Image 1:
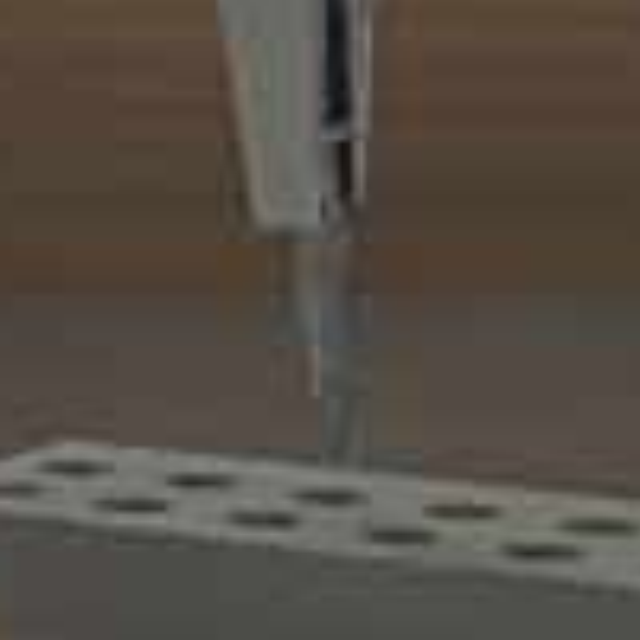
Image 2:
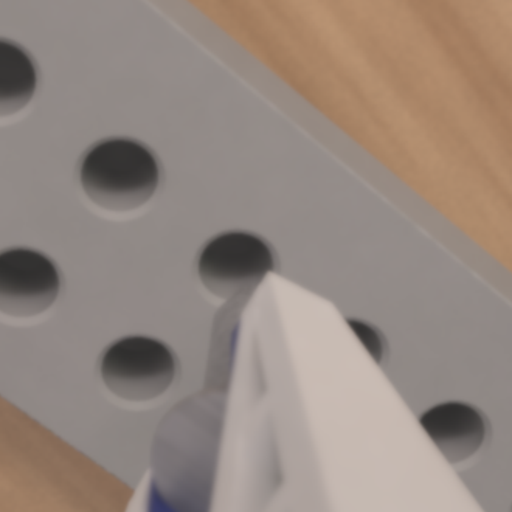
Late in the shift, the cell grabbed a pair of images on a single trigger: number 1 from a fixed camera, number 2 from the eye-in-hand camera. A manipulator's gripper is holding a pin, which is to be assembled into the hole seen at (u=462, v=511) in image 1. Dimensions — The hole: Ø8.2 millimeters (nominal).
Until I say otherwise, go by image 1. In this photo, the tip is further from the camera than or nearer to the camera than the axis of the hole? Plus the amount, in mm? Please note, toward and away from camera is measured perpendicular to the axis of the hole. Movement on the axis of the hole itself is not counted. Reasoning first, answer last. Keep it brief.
Image 1: tip at (337, 456), hole at (462, 511)
Image 2: tip at (245, 290), hole at (346, 356)
Let g be the gap along the axis, d the offset away from image 1's camera, and s the offset to the right in image 1
s ≈ -14.2 mm
In image 1 it looks 5.7 mm out along the axis: 0.98 g + 0.18 d = 5.7
In image 2 it looks -9.2 mm out along the axis: 0.49 g - 0.74 d + 0.45 s = -9.2
Solving: g = 4.6 mm, d = 6.8 mm
=> 6.8 mm further

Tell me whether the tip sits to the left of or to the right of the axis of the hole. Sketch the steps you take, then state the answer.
Tip at (337, 456), hole at (462, 511)
Gap along the axis ≈ 4.6 mm
Pushed straight in, it lands at (336, 496)
Its miss has a component of 126.8 px to the left
Scale that way ≈ 8.94 px/mm
Offset = 126.8 / 8.94 = 14.2 mm
=> left

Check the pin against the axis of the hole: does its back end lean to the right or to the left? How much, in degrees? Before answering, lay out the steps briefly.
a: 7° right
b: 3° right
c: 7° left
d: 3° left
Tip at (337, 456)
20 mm back along its center line: (321, 279)
If it were straight, that would be at (342, 279)
The difference has a component of 20.3 px to the left
At about 8.94 px/mm, that's 20.3 / 8.94 = 2.3 mm
Its back end leans asin(2.3 / 20) = 7° that way, so its tip points to the right
=> c

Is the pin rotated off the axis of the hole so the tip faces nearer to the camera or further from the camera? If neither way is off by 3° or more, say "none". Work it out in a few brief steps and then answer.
If it were straight, the pin would be seen about 80° from end-on
It's seen about 82° from end-on
Its back end leans 82 - 80 = 2° further from the camera, so its tip points nearer to the camera
=> none
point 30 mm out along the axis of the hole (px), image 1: (471, 241)
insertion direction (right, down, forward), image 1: [-0.02, 0.99, 0.17]
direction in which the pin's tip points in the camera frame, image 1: [0.09, 0.99, 0.13]
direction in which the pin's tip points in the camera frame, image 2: [0.03, -0.32, 0.95]
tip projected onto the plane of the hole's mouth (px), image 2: (243, 271)
